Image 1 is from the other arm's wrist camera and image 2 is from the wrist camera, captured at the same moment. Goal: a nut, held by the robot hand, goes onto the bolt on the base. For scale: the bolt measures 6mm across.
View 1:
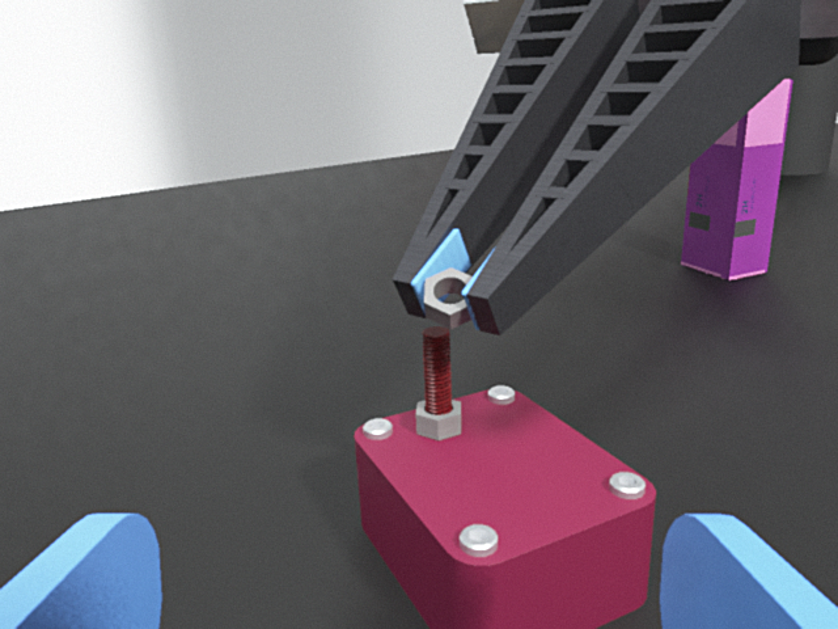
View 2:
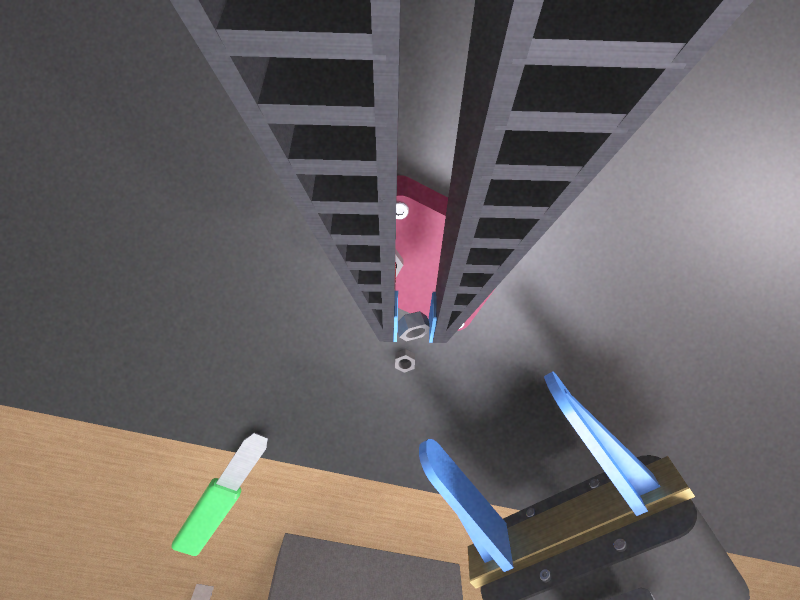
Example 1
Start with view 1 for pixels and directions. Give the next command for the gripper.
Tilt the nut's rear end 33.7° farther from the camera, pivoting on its leading end. Shift the nut 3.2 mm left and 9.3 mm farther from the camera. Then slide it straight on.
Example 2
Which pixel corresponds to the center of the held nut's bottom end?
[451, 306]
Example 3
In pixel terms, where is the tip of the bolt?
[436, 331]
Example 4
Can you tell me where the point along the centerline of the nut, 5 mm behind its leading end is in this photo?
[450, 290]
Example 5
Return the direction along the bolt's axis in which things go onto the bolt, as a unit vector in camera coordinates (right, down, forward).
[0.04, 0.94, 0.34]
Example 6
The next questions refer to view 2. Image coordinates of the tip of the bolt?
[386, 290]
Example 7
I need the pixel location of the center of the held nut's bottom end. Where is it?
[410, 319]
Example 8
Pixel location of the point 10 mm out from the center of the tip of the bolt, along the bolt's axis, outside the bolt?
[386, 307]
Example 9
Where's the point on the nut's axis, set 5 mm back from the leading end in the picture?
[415, 332]
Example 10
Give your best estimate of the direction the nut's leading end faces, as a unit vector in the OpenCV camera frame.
[-0.29, -0.84, 0.46]
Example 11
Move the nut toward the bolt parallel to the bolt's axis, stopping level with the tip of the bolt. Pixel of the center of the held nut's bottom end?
[410, 305]
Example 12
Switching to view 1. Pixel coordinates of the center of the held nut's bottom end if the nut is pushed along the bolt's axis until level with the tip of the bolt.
[452, 348]
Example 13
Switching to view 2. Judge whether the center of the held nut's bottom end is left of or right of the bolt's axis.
Right
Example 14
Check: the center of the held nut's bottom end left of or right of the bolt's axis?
Right
